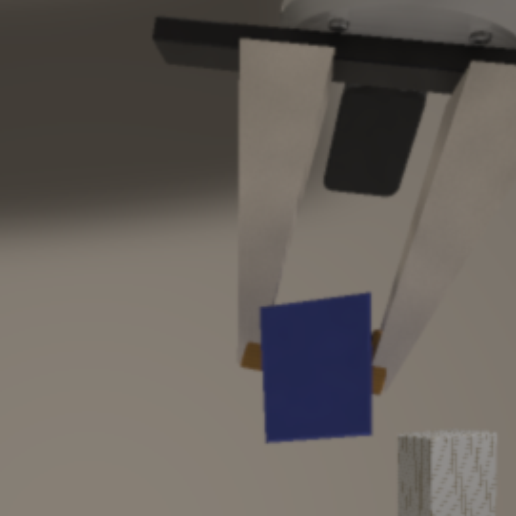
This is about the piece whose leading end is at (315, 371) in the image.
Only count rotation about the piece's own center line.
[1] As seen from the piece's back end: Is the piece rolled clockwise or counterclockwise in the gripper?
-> Clockwise

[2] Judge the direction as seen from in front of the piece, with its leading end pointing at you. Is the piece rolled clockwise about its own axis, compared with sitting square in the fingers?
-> No

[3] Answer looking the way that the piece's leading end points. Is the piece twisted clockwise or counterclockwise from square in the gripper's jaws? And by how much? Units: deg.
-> Clockwise, 17°

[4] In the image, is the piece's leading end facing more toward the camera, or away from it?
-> Toward

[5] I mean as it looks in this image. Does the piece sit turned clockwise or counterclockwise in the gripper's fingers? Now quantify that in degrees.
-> Counterclockwise, 17°
